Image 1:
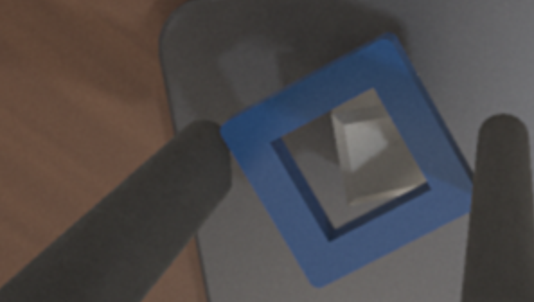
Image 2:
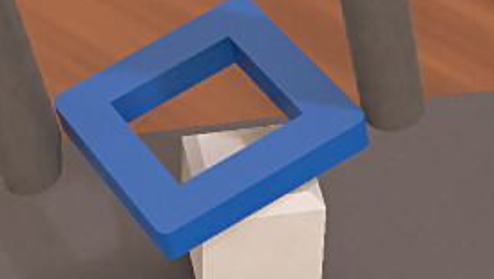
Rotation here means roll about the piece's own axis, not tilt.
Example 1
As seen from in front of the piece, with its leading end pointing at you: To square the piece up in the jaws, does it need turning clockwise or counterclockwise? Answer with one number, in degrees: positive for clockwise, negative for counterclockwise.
-27

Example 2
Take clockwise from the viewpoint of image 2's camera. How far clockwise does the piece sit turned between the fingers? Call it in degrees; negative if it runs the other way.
-27

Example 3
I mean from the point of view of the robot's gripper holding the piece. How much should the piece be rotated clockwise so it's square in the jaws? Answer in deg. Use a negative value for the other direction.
27

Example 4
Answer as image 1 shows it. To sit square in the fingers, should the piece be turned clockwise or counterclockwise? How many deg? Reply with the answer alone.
27° clockwise

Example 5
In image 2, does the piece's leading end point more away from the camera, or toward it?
Away
